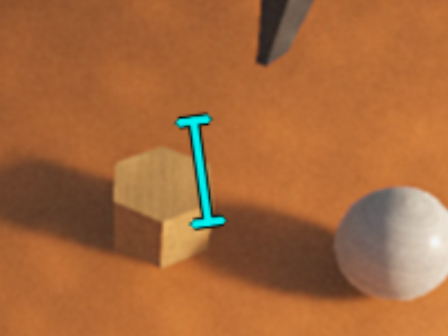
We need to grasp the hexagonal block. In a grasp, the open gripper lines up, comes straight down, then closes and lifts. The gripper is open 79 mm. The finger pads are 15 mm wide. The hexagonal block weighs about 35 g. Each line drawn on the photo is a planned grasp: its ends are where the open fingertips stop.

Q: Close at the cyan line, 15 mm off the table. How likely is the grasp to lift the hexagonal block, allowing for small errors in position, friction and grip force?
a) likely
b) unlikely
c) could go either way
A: b
